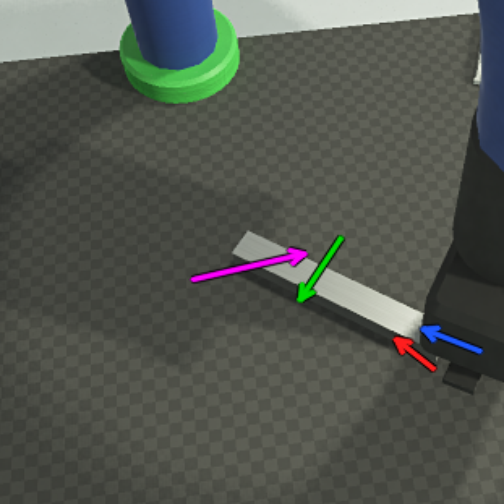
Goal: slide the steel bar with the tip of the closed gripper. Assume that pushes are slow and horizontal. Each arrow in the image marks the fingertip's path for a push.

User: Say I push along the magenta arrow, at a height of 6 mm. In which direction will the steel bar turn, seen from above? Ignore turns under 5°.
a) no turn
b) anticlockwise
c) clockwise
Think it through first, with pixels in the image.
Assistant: The push goes from [193, 279] to [304, 253].
In the image, it goes mostly right.
The center of mass is at [339, 294].
The push's line passes above the center of mass.
Pushing right, above the center of mass, turns it clockwise.
Answer: c
